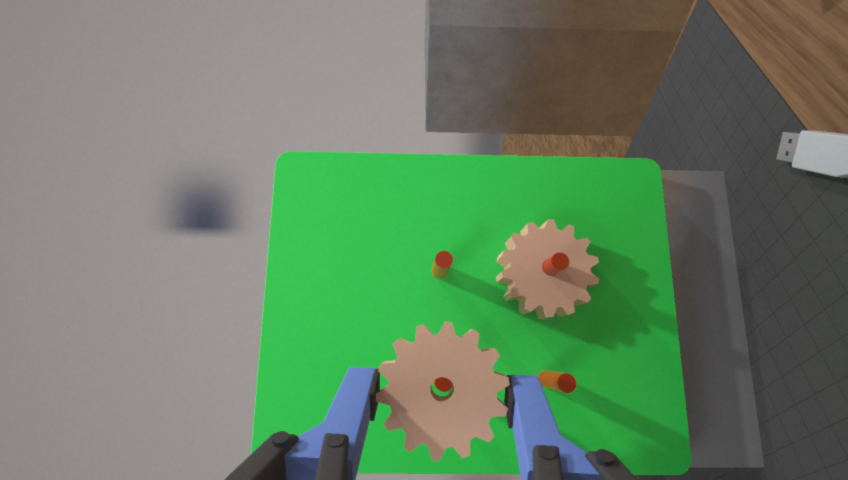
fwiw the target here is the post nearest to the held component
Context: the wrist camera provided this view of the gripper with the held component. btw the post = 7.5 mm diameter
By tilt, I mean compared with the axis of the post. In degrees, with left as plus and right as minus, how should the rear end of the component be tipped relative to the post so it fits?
-4°

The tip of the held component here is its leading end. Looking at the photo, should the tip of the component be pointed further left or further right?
It should be pointed further left.

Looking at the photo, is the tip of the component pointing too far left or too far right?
It's pointing too far right.

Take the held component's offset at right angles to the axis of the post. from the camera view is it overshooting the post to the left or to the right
to the left
